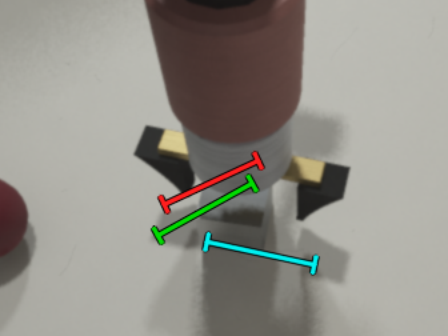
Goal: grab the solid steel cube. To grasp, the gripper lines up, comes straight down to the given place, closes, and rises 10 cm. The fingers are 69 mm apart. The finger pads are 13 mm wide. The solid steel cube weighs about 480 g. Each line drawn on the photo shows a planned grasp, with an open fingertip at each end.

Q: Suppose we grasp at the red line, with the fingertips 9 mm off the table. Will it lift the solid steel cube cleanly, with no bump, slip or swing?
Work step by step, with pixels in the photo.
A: Open fingertips: (164, 204) and (258, 160)
Way in: clear.
The fingers overlap it by 31 mm from their tips.
They meet a corner or a slope.
That's too steep for friction to hold.
Answer: No
